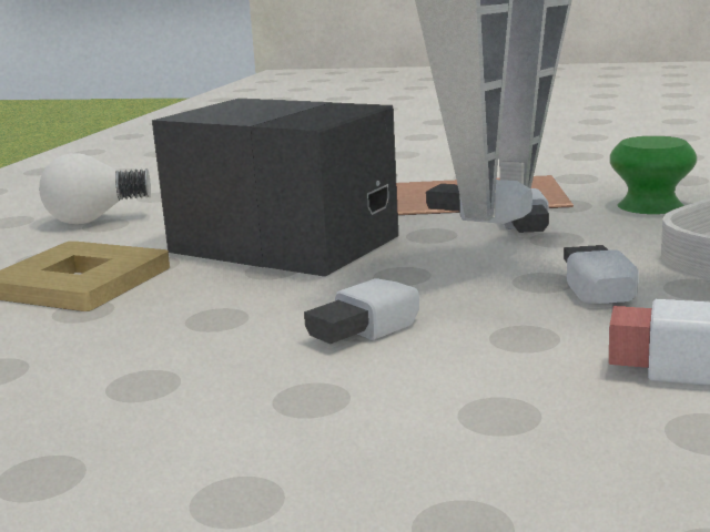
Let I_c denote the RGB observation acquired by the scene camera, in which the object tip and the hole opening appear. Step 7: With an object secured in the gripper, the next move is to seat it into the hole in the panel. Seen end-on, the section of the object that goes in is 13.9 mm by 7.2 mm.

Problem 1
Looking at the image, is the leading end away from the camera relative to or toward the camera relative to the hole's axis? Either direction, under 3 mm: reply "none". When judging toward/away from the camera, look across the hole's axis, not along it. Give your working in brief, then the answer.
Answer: Leading end at [433, 196], hole at [378, 199]
Gap along the axis ≈ 25.7 mm
Pushed straight in, it lands at [373, 190]
Its miss has a component of 5.7 px toward the camera
Scale that way ≈ 1.32 px/mm
Offset = 5.7 / 1.32 = 4.3 mm
=> toward

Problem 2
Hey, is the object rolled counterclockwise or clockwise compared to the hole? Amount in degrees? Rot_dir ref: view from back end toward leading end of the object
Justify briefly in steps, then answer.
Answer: Across its leading end, its midline runs from [433, 187] to [433, 206]
Matched to the hole, that would run from [432, 187] to [433, 206]
So it's rolled about 2° clockwise
=> clockwise, 2°
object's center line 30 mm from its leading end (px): [511, 202]
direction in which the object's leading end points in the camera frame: [-0.88, -0.10, 0.46]
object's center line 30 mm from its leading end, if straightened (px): [508, 204]
